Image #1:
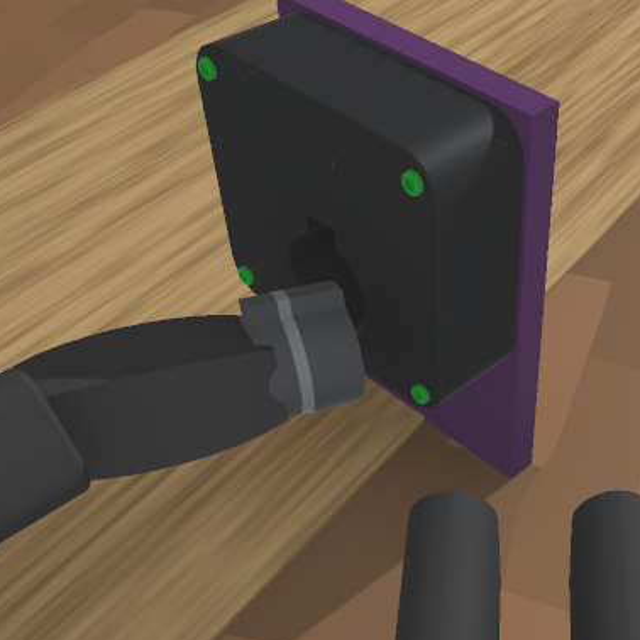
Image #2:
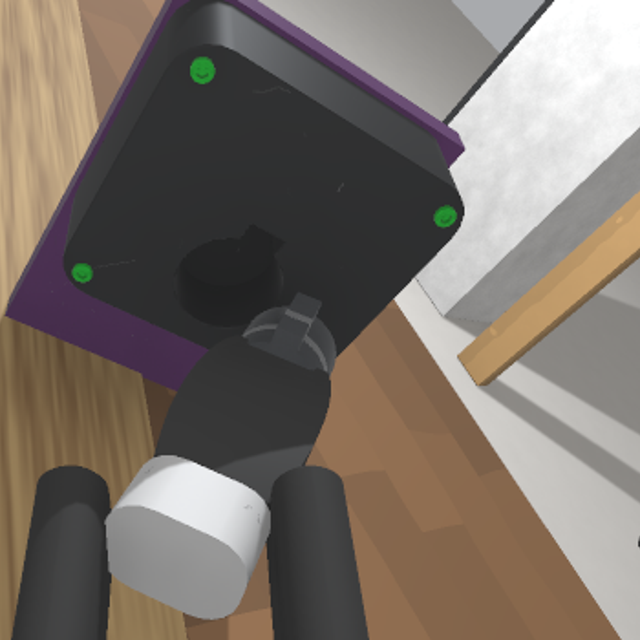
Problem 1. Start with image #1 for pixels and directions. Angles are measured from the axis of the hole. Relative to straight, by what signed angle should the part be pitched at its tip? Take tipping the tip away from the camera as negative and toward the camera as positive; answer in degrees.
-16°

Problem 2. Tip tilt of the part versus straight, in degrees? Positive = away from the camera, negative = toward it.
-16°

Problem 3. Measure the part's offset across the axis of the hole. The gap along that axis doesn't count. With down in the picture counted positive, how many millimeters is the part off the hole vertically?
14 mm

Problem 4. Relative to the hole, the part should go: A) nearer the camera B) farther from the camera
B

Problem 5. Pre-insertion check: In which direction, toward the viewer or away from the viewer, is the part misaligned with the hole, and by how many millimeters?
Toward the viewer, 11 mm

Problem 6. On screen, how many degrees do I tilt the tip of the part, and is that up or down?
18°, up
